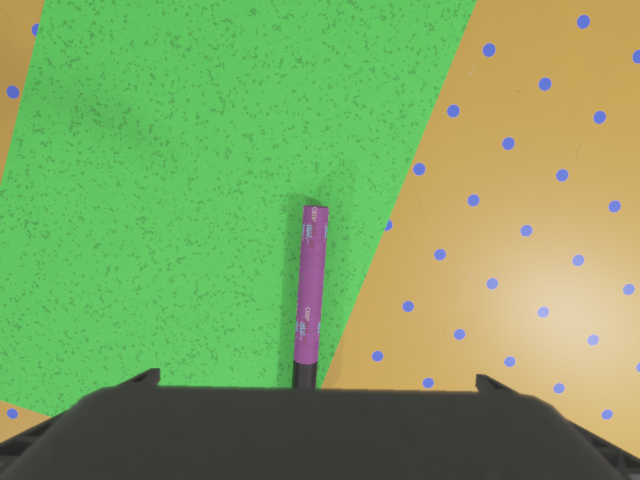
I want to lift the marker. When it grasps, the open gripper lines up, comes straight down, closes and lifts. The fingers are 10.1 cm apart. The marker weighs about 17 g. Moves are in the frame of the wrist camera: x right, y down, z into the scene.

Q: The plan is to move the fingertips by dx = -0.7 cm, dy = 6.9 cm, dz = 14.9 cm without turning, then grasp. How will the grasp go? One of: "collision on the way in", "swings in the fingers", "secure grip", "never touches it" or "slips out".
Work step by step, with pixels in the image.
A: Open fingertips: [233, 406] and [382, 409]
Their height above the table: 0.6 cm
Way in: clear.
The fingers overlap it by 1.0 cm from their tips.
Width at the pads: 1.5 cm
Once gripped, the pads press on it head-on.
Weight: about 17 g
Center of mass: [308, 315], 6.6 cm horizontally from the middle of where it's gripped
The pads can hold that.
Answer: secure grip

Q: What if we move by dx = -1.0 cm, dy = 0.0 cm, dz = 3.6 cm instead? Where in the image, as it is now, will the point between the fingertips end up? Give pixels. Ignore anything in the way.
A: [293, 348]

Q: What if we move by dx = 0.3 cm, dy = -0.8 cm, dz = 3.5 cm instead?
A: [326, 328]

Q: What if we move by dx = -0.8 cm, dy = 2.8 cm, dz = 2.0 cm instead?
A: [296, 435]

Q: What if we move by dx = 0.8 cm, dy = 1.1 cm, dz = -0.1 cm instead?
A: [343, 412]
